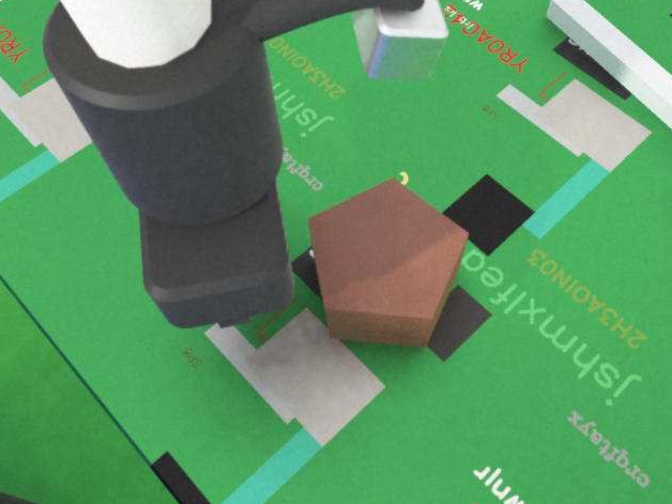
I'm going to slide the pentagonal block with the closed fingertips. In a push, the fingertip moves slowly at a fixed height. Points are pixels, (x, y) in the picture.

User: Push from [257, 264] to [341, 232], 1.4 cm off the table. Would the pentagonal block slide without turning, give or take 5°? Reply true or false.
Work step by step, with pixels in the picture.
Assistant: In the picture, it goes mostly right.
The center of mass is at [384, 267]. Projected to the push's height, it's at [384, 272].
The push's line passes above the center of mass.
Pushing right, above the center of mass, turns it clockwise.
Answer: false
